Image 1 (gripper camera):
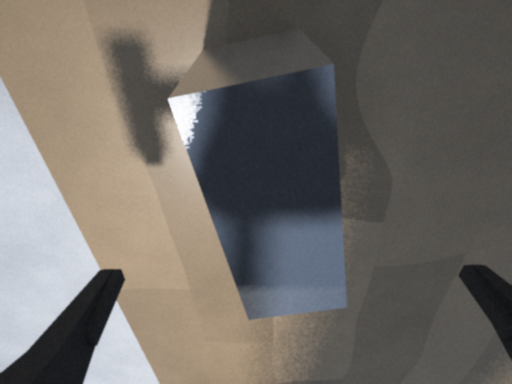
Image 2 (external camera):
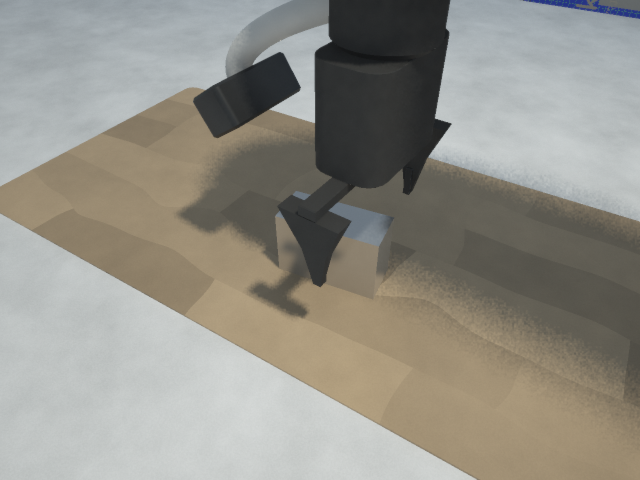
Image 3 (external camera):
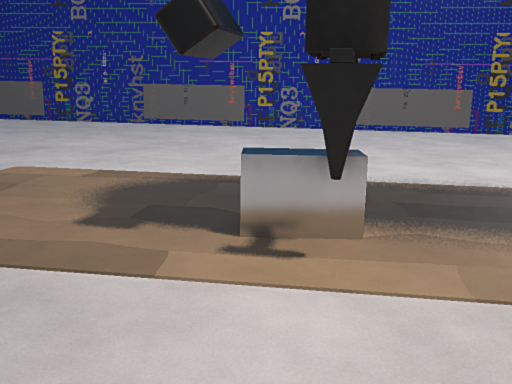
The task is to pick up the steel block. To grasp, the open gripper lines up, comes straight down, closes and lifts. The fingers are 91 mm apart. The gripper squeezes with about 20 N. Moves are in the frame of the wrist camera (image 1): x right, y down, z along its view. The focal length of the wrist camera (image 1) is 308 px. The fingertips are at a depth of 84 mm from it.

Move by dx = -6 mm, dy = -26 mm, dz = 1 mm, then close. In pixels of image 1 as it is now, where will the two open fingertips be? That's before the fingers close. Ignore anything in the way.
[103, 178] and [436, 175]

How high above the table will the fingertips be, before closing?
23 mm

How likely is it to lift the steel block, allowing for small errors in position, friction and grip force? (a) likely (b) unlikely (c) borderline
a
